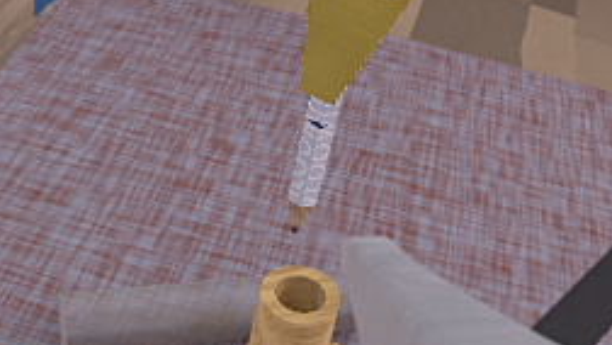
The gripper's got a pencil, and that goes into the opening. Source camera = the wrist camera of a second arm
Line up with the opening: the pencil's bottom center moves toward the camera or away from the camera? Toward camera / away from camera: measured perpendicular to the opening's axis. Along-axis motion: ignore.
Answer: Toward

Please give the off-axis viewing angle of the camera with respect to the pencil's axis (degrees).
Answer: 46.3°

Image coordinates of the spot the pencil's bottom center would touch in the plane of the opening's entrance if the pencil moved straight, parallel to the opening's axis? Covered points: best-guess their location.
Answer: [288, 258]

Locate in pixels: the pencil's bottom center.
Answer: [293, 233]

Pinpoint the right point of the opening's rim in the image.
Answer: [325, 299]

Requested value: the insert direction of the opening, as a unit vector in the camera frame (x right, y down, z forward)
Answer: [-0.03, 0.77, 0.64]

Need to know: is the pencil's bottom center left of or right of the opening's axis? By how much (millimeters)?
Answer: Left, 6 mm

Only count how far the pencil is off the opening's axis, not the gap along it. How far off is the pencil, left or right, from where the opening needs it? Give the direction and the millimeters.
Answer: 6 mm left

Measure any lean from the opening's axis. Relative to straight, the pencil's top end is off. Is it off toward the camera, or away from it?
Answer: toward

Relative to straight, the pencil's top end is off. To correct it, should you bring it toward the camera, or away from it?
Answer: away

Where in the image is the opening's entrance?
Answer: [300, 294]

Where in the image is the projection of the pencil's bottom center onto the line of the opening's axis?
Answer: [306, 269]

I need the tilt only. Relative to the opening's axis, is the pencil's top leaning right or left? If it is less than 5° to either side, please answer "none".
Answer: none
